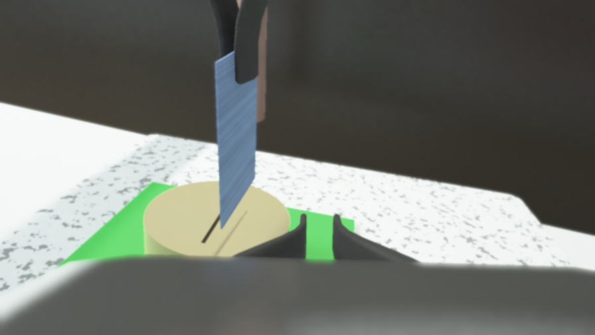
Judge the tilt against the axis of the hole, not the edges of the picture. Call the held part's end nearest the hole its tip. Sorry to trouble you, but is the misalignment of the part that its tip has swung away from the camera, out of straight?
Yes
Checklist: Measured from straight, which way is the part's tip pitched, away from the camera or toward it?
The tip is pitched 4.2° away from the camera.
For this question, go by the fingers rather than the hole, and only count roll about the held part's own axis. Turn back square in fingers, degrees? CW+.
+17.5°
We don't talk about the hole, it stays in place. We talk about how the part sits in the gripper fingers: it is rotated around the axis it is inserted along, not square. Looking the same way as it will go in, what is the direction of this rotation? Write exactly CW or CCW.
CCW
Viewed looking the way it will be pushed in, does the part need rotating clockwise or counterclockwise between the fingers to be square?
clockwise
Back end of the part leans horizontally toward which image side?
Left
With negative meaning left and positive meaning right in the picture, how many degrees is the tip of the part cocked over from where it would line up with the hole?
3.9°
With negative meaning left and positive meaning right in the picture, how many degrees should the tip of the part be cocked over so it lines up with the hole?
-3.9°
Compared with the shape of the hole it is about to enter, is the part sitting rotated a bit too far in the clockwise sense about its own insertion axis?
Yes
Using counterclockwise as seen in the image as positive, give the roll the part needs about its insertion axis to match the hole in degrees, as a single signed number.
4.0
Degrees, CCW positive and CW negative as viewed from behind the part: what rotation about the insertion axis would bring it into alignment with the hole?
4.0°
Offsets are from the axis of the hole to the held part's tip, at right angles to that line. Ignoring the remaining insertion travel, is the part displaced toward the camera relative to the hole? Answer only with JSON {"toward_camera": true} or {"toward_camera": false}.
{"toward_camera": true}
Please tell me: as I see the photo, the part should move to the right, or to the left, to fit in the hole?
To the left
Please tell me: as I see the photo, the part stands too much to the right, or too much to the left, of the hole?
Too much to the right
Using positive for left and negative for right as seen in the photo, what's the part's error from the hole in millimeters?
-11.0 mm
